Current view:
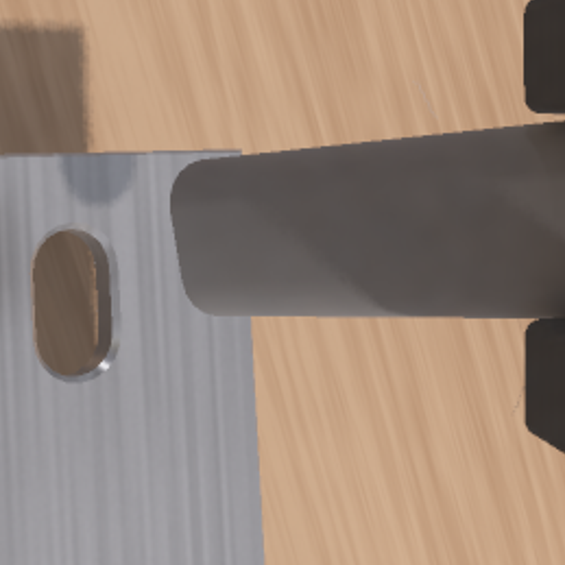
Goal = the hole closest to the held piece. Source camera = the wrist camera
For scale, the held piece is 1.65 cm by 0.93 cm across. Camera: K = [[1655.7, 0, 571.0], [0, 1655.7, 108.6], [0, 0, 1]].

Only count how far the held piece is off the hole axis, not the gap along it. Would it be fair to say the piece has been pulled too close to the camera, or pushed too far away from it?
pushed

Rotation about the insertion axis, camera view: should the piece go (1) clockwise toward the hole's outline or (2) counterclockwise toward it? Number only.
1

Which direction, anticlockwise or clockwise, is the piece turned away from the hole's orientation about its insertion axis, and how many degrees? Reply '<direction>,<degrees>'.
anticlockwise,8

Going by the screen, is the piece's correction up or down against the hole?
The correction is down on the screen.

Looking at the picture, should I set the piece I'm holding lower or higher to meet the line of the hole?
lower

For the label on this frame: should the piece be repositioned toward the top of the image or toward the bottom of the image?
Bottom
